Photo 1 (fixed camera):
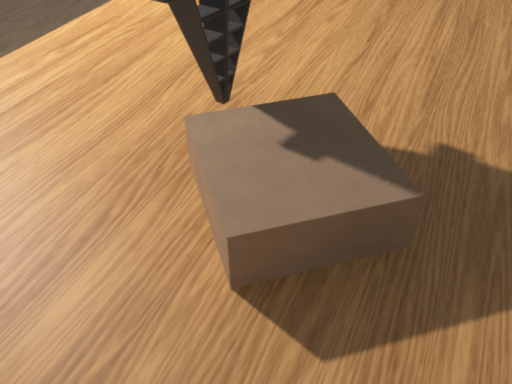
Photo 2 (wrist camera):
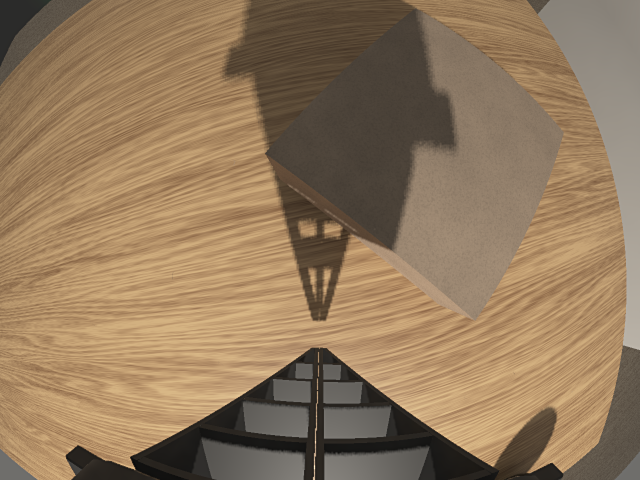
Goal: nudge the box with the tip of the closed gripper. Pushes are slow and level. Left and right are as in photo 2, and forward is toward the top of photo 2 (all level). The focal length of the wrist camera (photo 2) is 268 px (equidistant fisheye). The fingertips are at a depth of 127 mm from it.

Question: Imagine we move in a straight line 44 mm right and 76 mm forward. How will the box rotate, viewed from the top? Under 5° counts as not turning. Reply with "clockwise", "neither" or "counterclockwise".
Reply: neither

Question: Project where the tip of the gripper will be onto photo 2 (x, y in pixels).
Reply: [406, 205]

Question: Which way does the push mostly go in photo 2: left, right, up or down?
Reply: up

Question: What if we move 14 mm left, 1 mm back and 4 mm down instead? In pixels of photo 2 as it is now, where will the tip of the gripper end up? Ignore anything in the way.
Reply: [292, 353]
